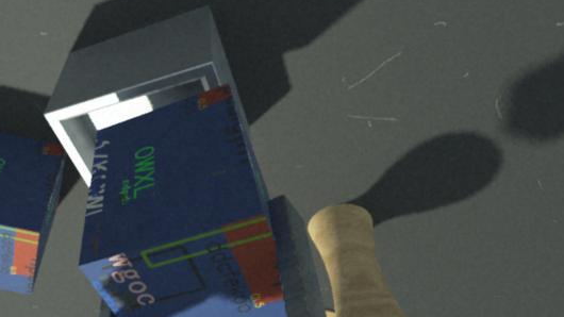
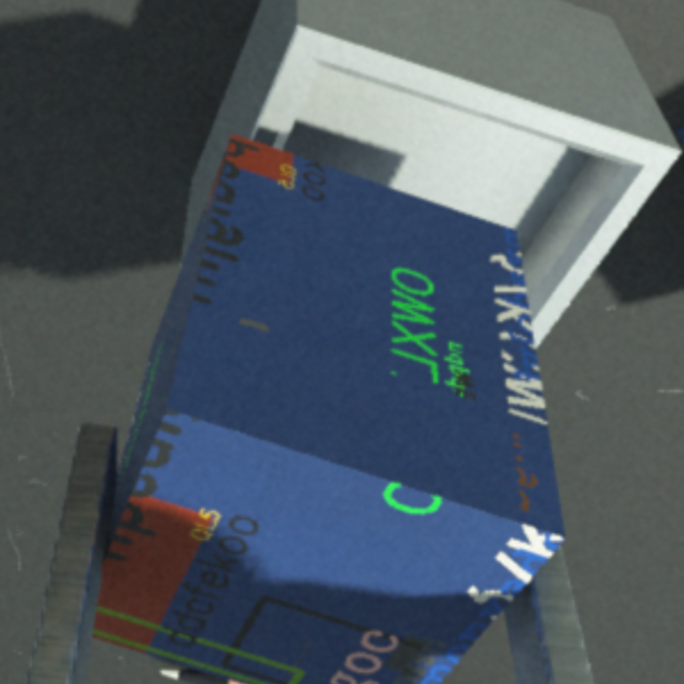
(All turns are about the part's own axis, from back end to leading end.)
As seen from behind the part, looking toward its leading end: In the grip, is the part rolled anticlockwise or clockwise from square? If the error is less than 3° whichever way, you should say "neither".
clockwise
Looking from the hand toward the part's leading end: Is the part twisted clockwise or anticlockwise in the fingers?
clockwise
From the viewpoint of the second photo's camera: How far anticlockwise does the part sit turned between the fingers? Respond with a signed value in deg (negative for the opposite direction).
-14.6
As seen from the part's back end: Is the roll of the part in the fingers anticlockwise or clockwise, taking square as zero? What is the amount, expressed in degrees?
clockwise, 14.6°
